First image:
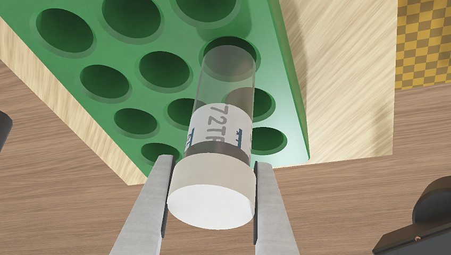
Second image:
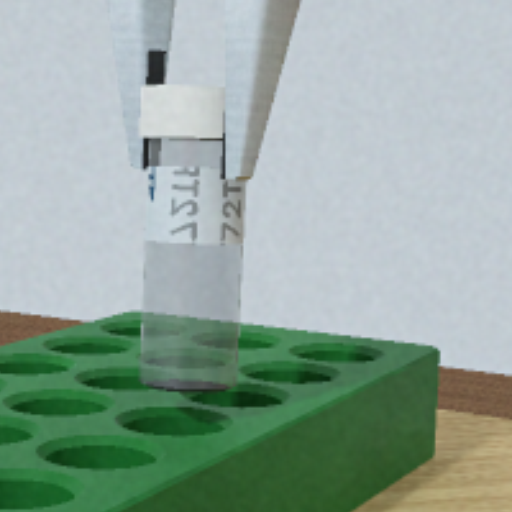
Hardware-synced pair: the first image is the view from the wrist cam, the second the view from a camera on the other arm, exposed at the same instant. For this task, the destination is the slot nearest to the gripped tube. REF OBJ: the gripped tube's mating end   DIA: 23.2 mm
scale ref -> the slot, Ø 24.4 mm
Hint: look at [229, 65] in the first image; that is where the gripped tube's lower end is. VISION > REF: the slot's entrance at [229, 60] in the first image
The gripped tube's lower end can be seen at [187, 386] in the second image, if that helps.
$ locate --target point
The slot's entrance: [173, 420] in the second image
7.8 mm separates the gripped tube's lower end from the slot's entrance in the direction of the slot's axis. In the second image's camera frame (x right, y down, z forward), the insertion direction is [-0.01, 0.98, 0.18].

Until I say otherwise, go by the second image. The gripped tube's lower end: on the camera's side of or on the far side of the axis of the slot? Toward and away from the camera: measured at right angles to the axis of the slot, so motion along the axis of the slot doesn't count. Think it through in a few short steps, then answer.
The second image: tip at [187, 386], slot at [173, 420]
The first image: tip at [229, 65], slot at [229, 60]
Let g be the gap along the axis, d the offset away from the second image's camera, and s the offset to the right in the second image
s ≈ 3.1 mm
In the second image it looks 8.3 mm out along the axis: 0.97 g + 0.25 d = 8.3
In the first image it looks -0.1 mm across the axis (right is positive): -0.75 d + 0.67 s = -0.1
Solving: g = 7.8 mm, d = 2.9 mm
Final answer: Far side
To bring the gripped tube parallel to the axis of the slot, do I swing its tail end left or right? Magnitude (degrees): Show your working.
Tip at [187, 386]
50 mm back along its center line: [197, 175]
If it were straight, that would be at [192, 176]
The difference has a component of 4.8 px right
At about 4.28 px/mm, that's 4.8 / 4.28 = 1.1 mm
Its tail end leans asin(1.1 / 50) = 1° that way, so its tip points left
Final answer: Left, 1 deg
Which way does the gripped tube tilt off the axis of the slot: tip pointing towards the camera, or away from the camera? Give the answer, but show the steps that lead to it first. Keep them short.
If it were straight, the gripped tube would be seen about 77° from end-on
It's seen about 81° from end-on
Its tail end leans 81 - 77 = 4° away from the camera, so its tip points towards the camera
Final answer: Towards
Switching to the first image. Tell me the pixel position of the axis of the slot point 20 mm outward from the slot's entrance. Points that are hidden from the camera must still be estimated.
[227, 92]
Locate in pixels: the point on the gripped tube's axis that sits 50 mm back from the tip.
[217, 157]
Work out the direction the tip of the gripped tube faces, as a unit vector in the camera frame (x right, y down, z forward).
[0.09, -0.75, 0.66]
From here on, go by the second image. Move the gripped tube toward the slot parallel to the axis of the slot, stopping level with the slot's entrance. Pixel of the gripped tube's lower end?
[186, 417]
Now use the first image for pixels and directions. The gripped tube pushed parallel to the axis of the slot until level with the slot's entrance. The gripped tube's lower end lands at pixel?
[229, 53]
